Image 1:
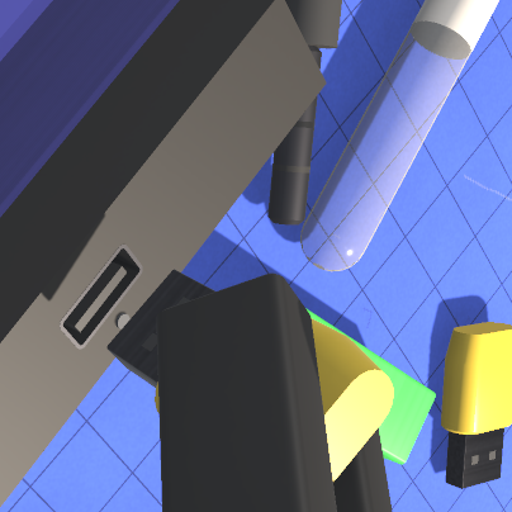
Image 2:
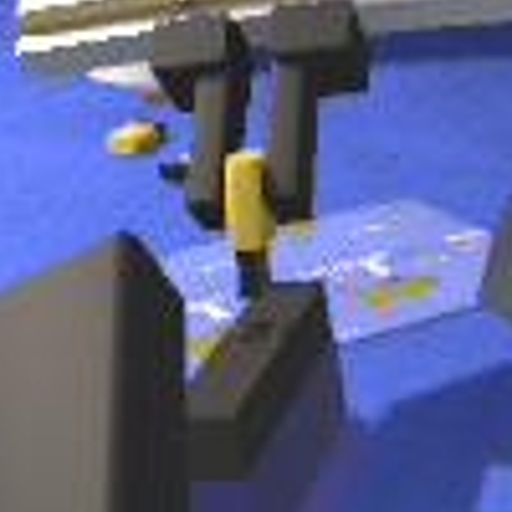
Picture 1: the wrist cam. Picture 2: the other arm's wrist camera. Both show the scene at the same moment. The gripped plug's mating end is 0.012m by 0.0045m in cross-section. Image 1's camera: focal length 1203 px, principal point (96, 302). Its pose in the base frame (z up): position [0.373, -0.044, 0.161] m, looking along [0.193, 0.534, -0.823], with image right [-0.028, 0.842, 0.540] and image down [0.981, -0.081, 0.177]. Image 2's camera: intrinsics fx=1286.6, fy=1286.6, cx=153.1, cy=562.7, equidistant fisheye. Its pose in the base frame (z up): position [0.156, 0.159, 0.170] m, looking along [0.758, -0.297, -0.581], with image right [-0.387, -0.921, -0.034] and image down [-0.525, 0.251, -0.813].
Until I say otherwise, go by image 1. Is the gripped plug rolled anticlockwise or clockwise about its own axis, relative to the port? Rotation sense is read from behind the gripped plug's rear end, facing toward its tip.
Anticlockwise
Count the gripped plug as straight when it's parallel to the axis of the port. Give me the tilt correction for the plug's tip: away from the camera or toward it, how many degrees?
Toward the camera, 7°
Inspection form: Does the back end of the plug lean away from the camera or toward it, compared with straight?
The back end leans 7° toward the camera.
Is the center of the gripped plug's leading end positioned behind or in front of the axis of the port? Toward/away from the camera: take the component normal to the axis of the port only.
In front
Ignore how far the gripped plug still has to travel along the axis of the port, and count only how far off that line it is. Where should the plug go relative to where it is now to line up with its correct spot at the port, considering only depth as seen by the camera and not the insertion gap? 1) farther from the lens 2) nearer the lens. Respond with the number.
1
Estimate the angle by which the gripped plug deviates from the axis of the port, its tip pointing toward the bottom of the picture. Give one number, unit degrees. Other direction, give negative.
-5
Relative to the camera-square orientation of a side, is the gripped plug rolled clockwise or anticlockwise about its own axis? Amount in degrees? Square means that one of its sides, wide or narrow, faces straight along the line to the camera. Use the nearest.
Clockwise, 12 degrees
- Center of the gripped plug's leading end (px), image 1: (149, 318)
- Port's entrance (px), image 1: (101, 296)
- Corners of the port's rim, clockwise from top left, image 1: (122, 246), (140, 269), (80, 346), (61, 324)
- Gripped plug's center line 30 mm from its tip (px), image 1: (323, 424)
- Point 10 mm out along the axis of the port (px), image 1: (157, 321)
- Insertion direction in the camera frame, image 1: [-0.64, -0.29, 0.71]
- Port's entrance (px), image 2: (257, 331)
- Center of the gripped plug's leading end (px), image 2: (255, 292)
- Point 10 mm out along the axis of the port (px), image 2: (249, 292)
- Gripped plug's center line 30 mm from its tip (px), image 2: (247, 165)
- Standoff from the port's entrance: 9.8 mm
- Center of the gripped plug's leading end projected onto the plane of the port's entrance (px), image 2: (262, 331)
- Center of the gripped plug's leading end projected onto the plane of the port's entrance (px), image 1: (94, 294)
